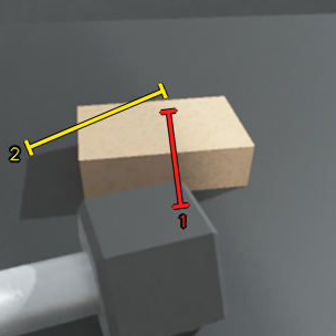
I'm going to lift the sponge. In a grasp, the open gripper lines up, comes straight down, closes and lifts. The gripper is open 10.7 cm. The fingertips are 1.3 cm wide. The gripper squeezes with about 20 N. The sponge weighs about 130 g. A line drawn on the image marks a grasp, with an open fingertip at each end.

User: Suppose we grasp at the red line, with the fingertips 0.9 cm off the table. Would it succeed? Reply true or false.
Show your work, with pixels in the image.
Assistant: Open fingertips: (168, 111) and (180, 206)
Way in: clear.
The fingers overlap it by 1.8 cm from their tips.
Width at the pads: 6.3 cm
Once gripped, the pads press on it about 5° from head-on.
Weight: about 130 g
Center of mass: (159, 144), 0.9 cm horizontally from the middle of where it's gripped
The pads can hold that.
Answer: true
